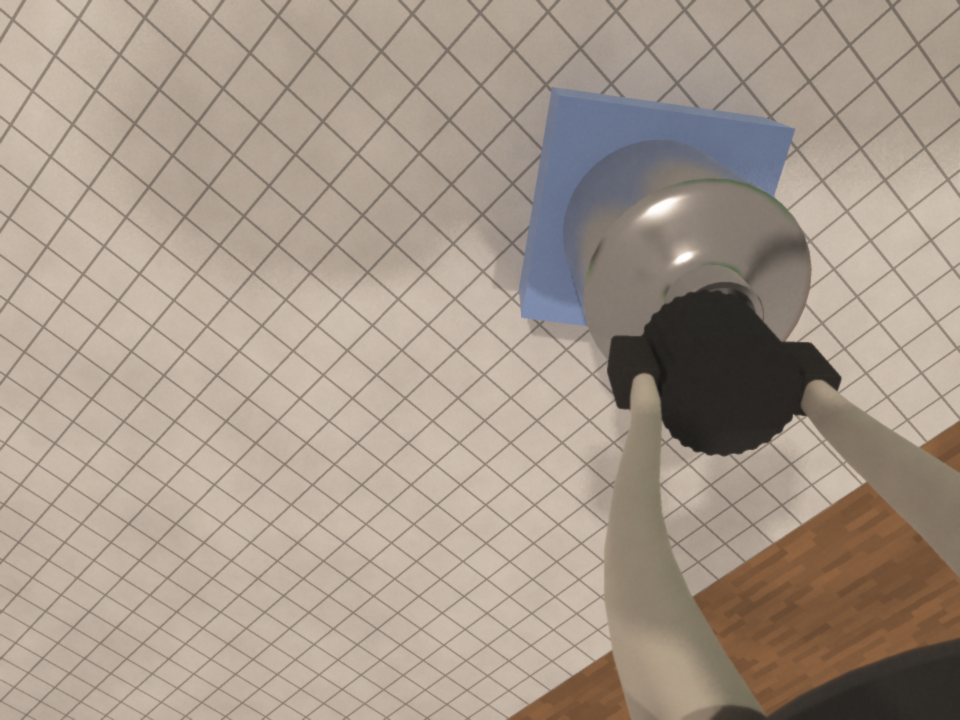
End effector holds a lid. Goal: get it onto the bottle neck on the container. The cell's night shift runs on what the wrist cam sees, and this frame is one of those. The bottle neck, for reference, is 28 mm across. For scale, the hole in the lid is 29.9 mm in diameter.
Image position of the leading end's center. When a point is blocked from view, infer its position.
(699, 347)

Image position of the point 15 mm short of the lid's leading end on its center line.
(714, 371)

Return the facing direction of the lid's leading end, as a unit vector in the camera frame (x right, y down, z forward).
[0.02, -0.44, 0.90]

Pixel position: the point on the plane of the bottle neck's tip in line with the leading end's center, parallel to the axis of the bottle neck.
(685, 325)

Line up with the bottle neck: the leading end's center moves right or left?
Right

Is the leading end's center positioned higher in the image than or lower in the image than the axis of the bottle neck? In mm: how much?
1.1 mm lower
